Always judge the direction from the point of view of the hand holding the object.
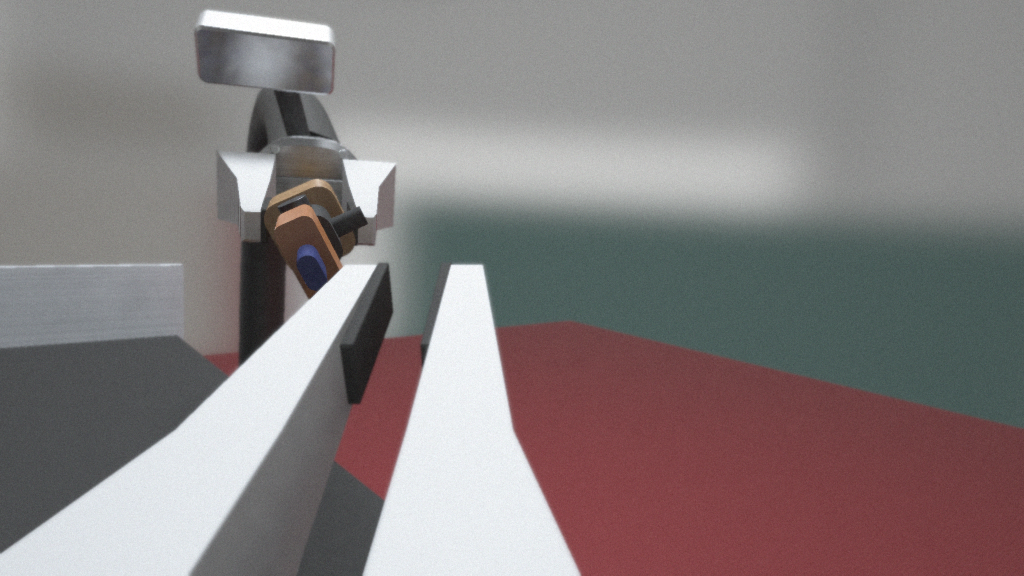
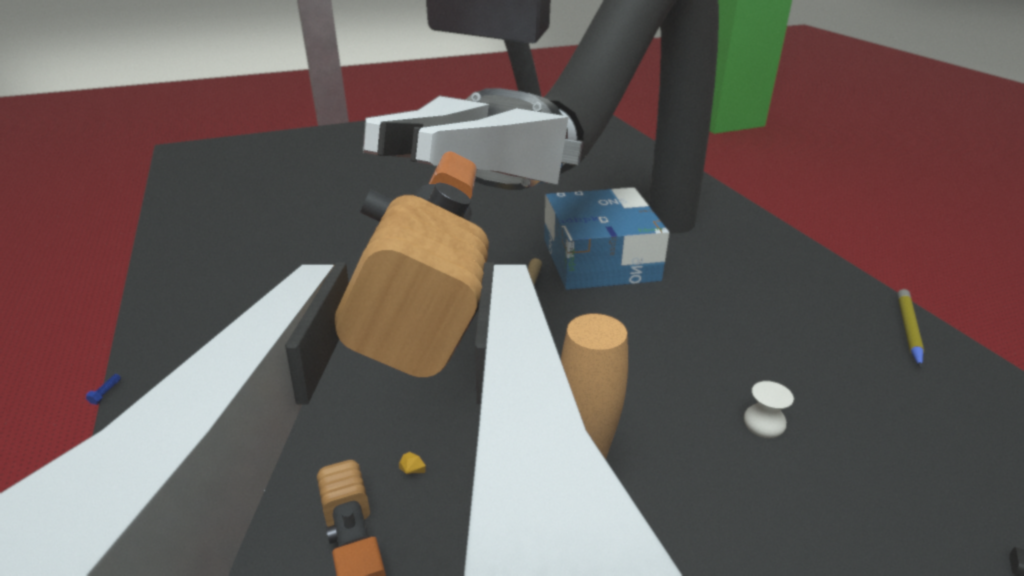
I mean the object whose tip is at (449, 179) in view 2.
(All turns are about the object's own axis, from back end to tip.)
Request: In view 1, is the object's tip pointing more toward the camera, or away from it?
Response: Toward
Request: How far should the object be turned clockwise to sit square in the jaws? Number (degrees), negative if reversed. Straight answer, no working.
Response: -27.8
